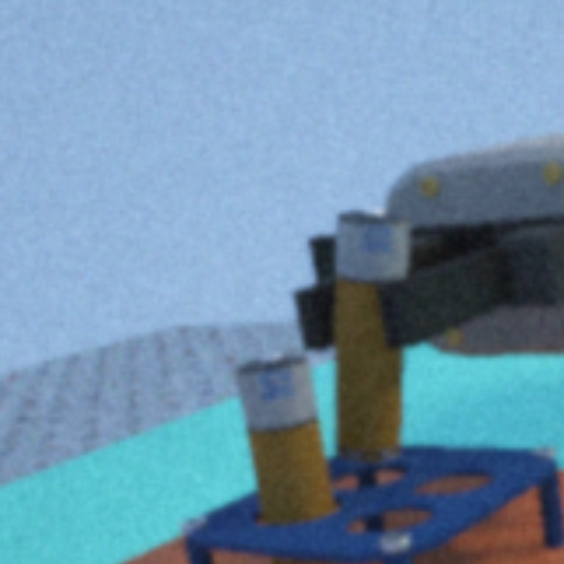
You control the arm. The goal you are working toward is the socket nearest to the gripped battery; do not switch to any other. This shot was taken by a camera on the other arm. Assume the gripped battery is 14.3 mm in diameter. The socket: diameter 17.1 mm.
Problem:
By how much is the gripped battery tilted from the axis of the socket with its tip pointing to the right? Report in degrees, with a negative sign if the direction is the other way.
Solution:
-10

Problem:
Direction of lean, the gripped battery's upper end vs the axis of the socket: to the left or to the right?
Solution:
right

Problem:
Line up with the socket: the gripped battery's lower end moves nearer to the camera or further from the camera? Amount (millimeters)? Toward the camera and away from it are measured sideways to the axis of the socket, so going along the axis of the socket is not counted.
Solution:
Can't tell exactly from this view: somewhere between 9.0 mm nearer and 4.0 mm further. I'd look again from closer, or from another side.

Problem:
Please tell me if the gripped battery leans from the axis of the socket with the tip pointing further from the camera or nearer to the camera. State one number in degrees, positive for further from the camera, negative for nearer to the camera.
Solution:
7

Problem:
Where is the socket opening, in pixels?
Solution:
[365, 475]

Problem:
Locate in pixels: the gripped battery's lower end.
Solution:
[367, 451]

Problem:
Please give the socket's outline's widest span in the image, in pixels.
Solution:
80 px

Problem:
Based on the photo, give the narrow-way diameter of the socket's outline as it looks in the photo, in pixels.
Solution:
21 px

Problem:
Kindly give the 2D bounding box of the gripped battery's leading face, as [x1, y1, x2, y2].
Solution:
[333, 439, 401, 463]

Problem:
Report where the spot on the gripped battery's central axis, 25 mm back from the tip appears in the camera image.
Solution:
[370, 338]

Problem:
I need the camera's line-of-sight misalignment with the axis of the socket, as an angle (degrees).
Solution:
75°

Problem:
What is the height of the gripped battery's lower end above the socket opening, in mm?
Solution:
5.2 mm

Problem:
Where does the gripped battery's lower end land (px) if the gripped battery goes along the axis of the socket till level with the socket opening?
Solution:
[371, 474]

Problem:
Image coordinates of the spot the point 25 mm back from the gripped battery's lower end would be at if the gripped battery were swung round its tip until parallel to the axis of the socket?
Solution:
[349, 336]

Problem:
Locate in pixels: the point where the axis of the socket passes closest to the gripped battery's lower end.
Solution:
[362, 452]
